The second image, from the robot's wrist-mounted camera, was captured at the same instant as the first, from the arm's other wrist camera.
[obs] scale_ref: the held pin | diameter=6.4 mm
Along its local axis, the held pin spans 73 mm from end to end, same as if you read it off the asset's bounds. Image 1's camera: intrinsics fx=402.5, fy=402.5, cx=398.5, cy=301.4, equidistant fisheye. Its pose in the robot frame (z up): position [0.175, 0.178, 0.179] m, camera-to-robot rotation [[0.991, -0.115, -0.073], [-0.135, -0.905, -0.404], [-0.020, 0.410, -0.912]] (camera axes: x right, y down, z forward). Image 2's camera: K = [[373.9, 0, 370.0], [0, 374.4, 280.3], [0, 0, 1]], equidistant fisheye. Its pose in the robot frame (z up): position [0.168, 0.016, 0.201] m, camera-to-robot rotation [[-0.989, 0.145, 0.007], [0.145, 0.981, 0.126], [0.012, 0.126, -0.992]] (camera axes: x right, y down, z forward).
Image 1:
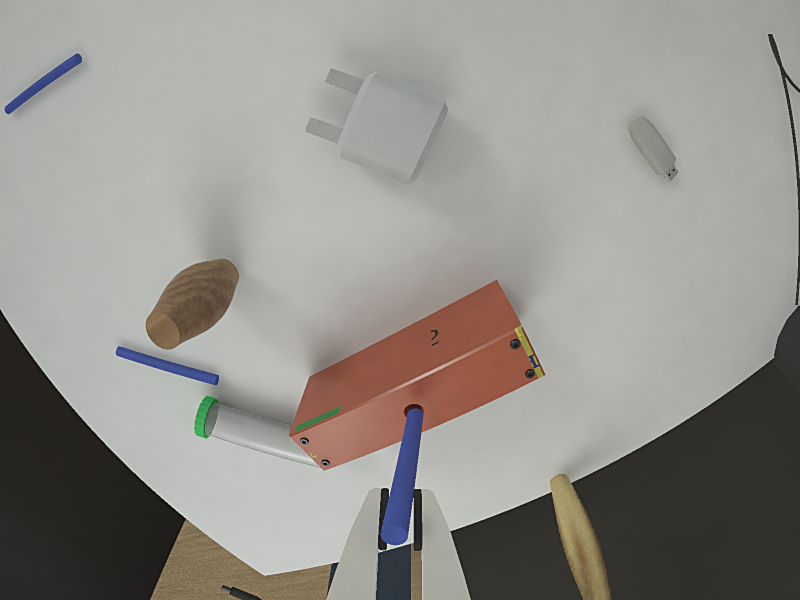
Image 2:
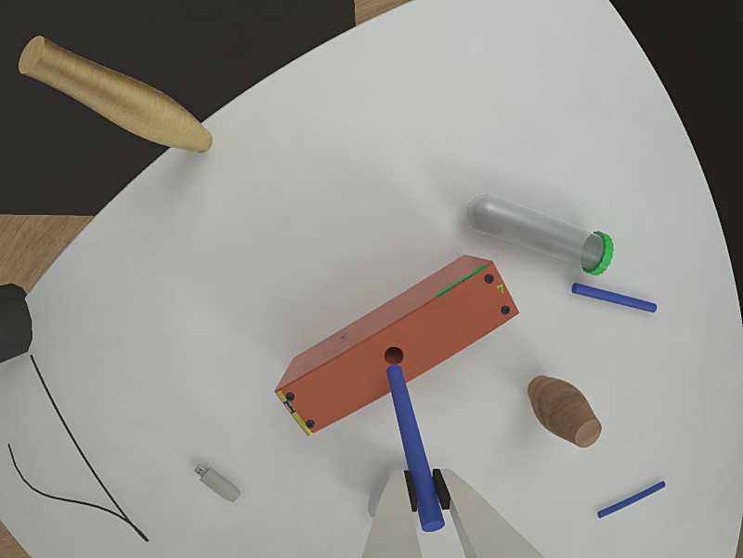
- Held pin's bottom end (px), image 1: [415, 416]
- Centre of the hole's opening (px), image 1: [414, 411]
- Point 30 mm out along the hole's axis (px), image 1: [414, 464]
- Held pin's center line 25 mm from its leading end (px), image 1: [410, 445]
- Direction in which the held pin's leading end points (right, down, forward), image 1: [0.10, -0.13, 0.99]
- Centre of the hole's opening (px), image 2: [393, 356]
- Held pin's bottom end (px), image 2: [394, 370]
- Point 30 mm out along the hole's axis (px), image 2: [399, 383]
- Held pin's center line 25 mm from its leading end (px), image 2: [404, 411]
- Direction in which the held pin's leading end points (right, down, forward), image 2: [-0.10, -0.40, 0.91]
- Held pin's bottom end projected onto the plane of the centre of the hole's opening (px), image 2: [392, 364]
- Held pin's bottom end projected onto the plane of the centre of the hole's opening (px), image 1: [415, 404]

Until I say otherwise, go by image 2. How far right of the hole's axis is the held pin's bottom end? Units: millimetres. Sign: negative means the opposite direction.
-1.1

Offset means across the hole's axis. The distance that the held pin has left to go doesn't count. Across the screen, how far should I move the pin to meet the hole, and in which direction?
1.1 mm to the right

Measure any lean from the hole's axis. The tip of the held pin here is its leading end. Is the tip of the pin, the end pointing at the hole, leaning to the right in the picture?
No

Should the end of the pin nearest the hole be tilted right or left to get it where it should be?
right

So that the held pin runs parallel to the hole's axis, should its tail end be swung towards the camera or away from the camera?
Towards

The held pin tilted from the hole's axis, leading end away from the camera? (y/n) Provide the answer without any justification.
No

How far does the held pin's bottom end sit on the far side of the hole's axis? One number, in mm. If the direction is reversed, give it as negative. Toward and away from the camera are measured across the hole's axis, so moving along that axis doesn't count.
+3.7

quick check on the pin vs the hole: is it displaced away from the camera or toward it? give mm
away from the camera, 3.7 mm

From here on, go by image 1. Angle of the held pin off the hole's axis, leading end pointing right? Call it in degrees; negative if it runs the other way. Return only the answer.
+4.3

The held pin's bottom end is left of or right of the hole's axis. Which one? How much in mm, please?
0.5 mm right
